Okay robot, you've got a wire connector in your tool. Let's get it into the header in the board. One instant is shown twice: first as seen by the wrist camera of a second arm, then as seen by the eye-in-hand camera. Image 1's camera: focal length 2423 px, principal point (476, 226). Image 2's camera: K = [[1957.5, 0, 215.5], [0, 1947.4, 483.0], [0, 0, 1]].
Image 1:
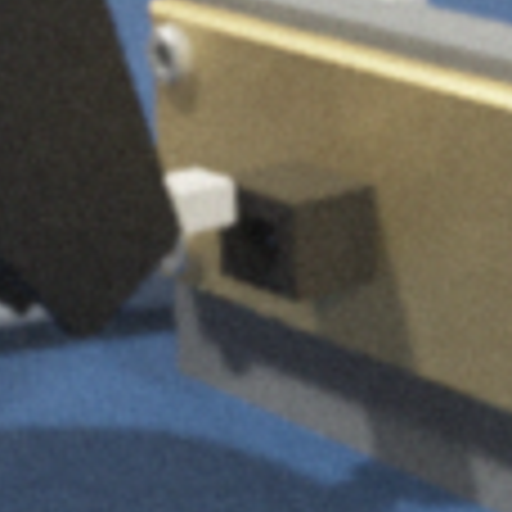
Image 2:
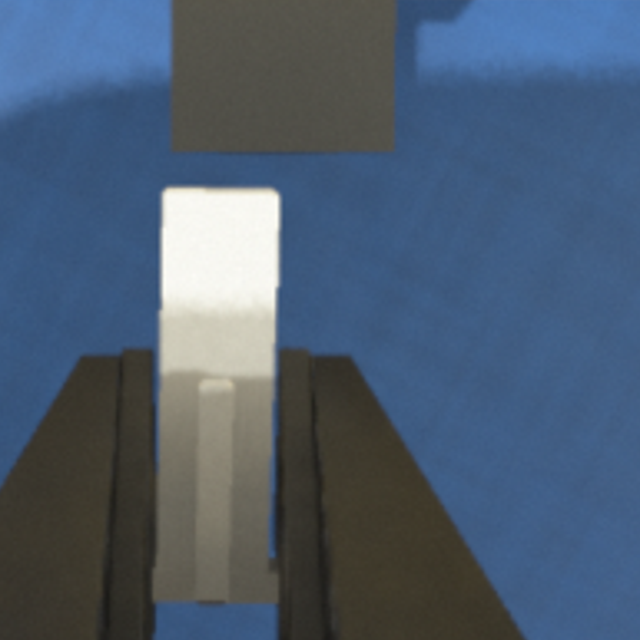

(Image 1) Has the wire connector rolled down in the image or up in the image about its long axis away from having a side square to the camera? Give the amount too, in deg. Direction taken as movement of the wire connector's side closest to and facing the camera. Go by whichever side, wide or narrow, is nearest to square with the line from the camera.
Can't tell exactly from this view: somewhere between 11.0 degrees down and 40.0 degrees down. I'd look again from closer, or from another side.
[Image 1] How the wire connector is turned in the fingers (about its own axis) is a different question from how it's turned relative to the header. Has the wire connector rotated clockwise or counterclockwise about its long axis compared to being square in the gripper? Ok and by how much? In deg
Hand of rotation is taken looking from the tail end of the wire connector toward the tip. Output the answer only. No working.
0.0 degrees
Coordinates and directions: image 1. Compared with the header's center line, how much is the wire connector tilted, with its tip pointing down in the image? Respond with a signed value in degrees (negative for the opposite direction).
0.6
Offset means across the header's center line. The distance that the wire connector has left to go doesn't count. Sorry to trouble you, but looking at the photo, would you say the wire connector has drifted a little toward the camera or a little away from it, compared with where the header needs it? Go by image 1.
away
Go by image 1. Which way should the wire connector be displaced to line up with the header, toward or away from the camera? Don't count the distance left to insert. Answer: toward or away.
toward
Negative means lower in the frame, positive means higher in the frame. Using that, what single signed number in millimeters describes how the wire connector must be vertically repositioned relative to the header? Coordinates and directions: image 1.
-5.8 mm
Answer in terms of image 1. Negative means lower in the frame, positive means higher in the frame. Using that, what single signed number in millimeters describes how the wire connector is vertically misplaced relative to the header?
+5.8 mm
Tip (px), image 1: (217, 194)
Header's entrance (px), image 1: (255, 240)
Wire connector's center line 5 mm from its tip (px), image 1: (179, 203)
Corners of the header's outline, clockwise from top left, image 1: (233, 210), (276, 225), (278, 271), (235, 255)
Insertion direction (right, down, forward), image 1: [0.74, -0.20, 0.65]
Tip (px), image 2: (221, 189)
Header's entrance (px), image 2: (277, 152)
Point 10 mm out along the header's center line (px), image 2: (276, 307)
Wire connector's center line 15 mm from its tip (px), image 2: (215, 427)
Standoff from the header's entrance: 2.3 mm
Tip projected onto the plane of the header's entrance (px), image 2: (221, 151)
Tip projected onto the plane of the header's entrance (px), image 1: (234, 190)
